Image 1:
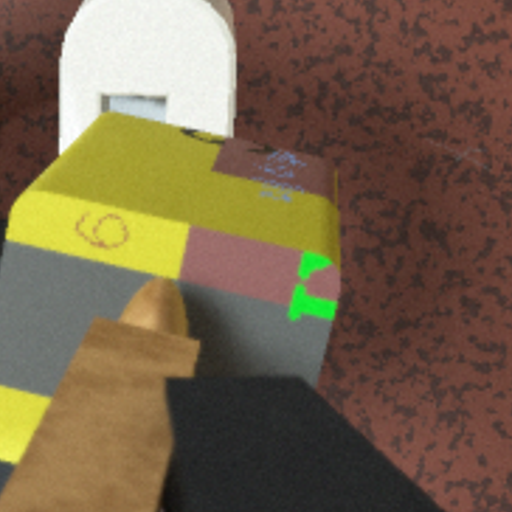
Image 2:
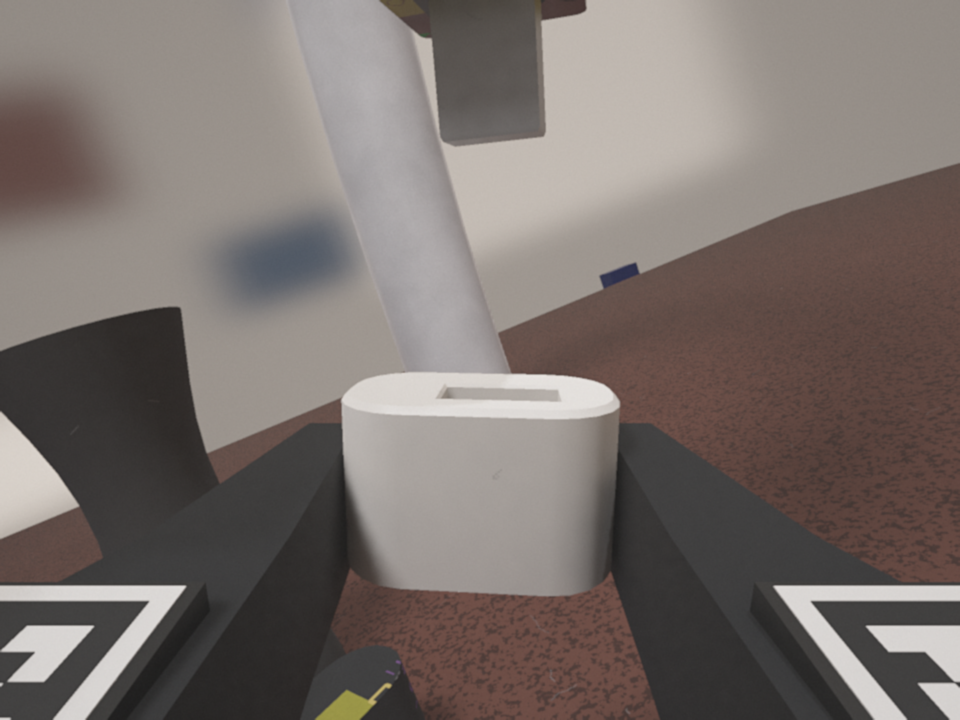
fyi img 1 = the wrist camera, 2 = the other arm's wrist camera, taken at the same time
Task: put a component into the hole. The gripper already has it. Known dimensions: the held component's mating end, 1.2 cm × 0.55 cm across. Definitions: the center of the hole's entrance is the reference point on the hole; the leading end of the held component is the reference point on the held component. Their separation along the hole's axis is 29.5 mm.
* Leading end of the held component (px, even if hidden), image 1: [202, 225]
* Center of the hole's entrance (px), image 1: [132, 157]
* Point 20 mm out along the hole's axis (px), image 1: [121, 208]
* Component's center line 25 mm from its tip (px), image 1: [176, 295]
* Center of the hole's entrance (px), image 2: [501, 391]
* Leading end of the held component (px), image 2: [494, 139]
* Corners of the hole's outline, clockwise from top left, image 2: [447, 383], [558, 386], [562, 401], [439, 398]
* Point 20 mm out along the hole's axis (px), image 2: [504, 215]
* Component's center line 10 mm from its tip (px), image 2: [488, 48]
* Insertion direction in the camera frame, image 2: [-0.01, 0.98, 0.18]
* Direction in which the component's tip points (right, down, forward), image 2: [0.07, 0.97, 0.24]
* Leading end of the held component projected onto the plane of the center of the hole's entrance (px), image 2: [491, 377]
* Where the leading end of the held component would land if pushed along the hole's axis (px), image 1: [204, 146]
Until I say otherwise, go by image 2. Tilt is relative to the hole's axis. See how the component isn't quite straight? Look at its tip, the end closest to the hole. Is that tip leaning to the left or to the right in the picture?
Right
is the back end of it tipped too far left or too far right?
left
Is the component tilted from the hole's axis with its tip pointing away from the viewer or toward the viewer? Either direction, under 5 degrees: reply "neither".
neither
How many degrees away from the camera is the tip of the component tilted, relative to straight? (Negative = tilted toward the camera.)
4°
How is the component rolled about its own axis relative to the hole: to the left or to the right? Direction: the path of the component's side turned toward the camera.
Left
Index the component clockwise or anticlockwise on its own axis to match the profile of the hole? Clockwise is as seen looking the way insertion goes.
Anticlockwise
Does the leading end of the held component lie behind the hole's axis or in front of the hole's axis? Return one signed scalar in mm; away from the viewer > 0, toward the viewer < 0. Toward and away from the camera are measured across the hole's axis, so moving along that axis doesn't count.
8
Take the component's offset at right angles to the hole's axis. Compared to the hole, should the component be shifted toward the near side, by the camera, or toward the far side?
Toward the near side, 8 mm.
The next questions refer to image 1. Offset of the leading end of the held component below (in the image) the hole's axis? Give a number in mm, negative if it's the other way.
-1
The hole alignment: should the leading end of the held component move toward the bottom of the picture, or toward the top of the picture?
Down
